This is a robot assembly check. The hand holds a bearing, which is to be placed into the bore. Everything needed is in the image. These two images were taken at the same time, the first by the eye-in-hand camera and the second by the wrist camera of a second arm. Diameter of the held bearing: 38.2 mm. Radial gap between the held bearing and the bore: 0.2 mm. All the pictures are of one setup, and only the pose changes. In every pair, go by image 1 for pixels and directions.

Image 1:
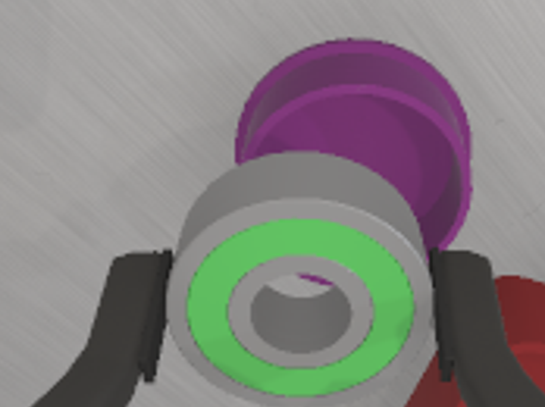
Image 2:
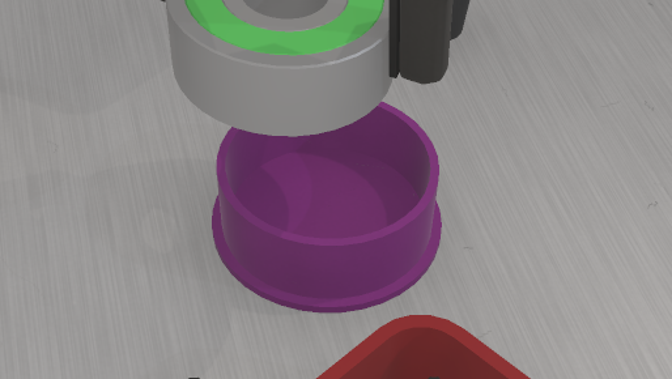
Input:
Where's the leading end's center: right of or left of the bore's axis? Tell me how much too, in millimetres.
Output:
9 mm left
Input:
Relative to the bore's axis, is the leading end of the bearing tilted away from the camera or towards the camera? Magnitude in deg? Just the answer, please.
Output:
0°
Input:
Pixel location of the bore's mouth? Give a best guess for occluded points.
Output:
(354, 194)
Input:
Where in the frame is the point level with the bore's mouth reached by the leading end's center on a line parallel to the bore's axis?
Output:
(306, 195)
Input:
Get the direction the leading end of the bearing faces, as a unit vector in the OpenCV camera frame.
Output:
[-0.04, -0.56, 0.83]
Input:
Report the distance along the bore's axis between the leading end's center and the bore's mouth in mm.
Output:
20 mm

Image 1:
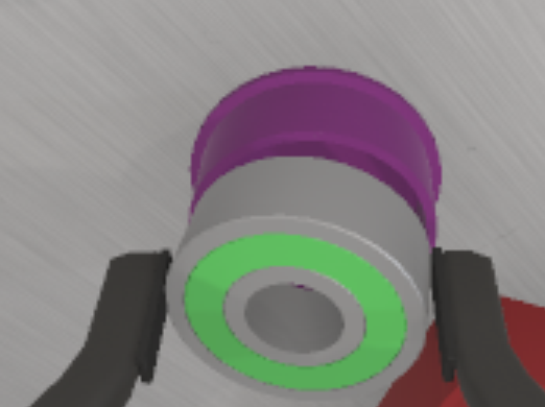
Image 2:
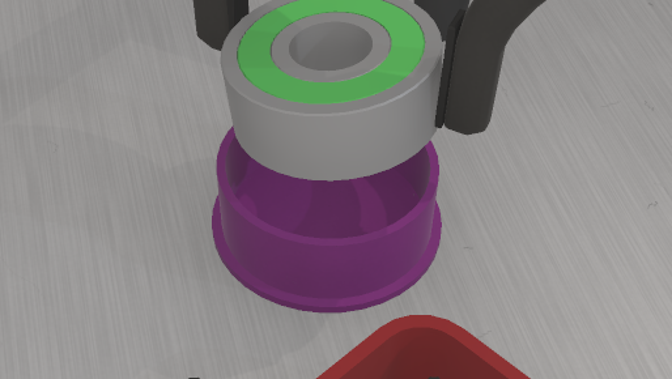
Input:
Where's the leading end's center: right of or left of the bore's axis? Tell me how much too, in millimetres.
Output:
0 mm
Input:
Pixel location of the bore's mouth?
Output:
(313, 235)
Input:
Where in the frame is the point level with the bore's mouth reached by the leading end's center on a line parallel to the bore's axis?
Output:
(311, 218)
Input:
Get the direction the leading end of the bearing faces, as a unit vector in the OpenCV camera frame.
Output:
[0.12, -0.66, 0.74]
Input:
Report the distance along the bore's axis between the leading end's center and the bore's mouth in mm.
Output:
9 mm

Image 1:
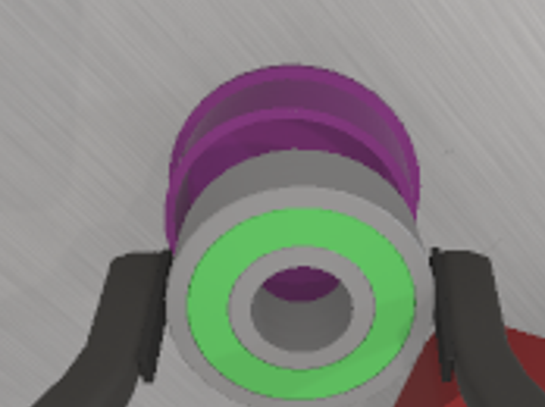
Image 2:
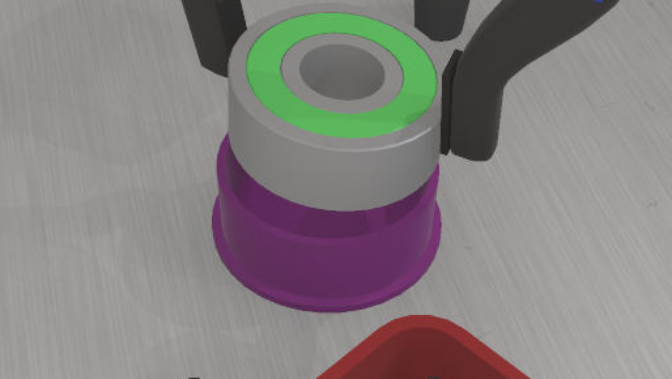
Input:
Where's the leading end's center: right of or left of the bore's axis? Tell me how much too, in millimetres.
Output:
2 mm right
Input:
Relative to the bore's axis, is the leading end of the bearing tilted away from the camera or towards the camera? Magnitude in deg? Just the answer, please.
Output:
1° away
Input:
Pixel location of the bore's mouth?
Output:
(290, 228)
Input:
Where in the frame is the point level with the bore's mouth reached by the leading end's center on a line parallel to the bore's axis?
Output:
(302, 235)
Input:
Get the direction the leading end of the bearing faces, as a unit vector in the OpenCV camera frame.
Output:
[-0.07, -0.47, 0.88]
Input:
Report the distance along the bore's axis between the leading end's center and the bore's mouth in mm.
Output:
9 mm

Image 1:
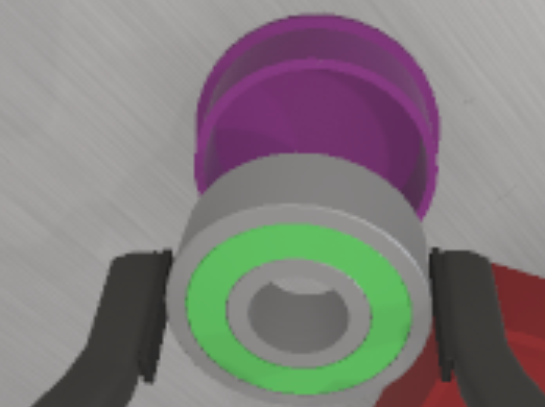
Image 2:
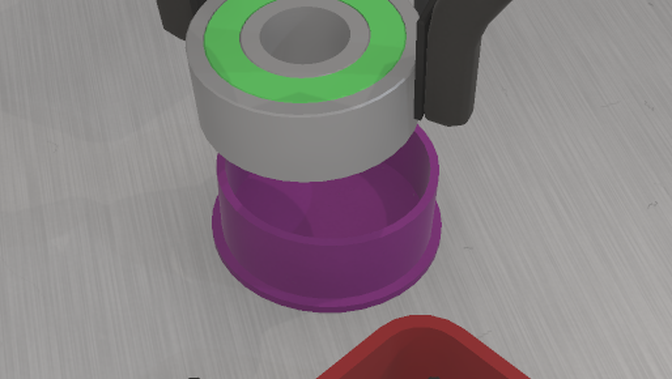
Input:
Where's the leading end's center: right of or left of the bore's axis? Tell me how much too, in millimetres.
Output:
1 mm left
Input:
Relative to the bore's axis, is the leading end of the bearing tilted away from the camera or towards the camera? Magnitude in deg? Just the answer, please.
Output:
2° towards
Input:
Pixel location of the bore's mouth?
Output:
(316, 175)
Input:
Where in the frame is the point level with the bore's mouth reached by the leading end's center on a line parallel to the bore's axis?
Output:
(308, 201)
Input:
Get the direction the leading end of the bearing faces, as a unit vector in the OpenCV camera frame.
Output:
[0.03, -0.59, 0.81]
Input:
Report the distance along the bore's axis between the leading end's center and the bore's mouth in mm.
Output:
18 mm
